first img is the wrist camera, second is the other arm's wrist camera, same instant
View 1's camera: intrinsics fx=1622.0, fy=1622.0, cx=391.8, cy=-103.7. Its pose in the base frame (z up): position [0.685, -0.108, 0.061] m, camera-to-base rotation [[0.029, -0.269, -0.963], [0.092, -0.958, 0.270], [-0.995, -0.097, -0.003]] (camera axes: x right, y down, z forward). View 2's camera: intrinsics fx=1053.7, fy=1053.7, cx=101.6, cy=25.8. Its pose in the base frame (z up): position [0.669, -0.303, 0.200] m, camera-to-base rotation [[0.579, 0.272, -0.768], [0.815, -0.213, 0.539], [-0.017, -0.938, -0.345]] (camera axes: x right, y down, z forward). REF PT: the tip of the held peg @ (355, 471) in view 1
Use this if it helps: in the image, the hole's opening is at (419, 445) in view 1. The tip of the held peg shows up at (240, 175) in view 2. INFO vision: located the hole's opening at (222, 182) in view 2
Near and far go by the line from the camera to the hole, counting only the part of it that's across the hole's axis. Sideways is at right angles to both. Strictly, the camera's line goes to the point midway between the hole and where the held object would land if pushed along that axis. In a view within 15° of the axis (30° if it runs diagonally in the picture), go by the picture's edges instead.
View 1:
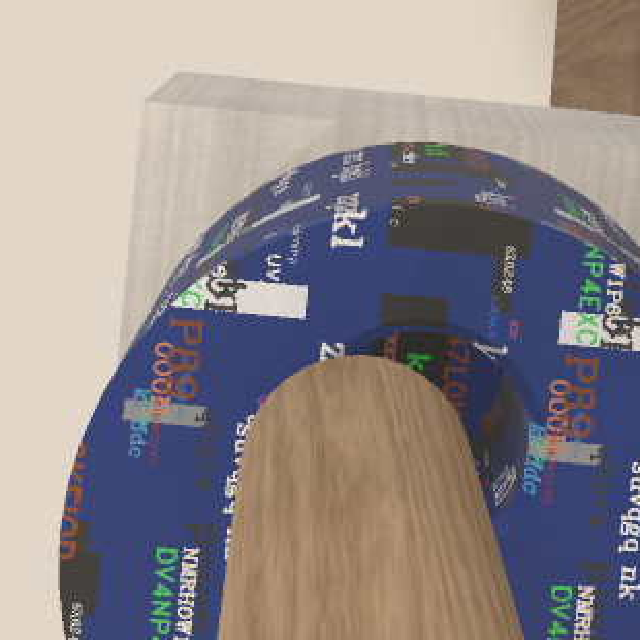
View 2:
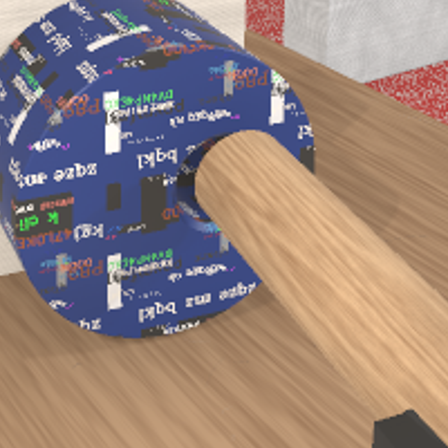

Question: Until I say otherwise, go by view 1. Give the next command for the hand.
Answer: Tilt the held peg's tail end 3° to the left, pivoting on its tip. Move the held peg 0.0079 m to the right and 0.0006 m away from the viewer. Then push it straight in.
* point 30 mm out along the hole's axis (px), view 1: (424, 538)
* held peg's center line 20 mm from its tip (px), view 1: (360, 536)
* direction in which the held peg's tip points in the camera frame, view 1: [-0.05, 0.00, 1.00]
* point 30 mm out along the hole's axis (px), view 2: (272, 233)
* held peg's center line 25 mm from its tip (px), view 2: (284, 222)
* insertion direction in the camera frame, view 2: [-0.34, -0.32, 0.89]
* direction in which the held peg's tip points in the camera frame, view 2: [-0.34, -0.36, 0.87]
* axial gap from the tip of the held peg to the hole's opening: 0.0110 m
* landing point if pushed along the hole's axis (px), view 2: (223, 158)
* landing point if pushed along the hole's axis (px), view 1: (357, 440)
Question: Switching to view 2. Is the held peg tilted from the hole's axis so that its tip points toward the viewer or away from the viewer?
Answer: toward
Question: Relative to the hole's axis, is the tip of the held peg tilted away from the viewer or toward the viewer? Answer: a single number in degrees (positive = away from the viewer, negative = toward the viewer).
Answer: -2
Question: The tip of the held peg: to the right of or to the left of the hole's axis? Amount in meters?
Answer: 0.0050 m right
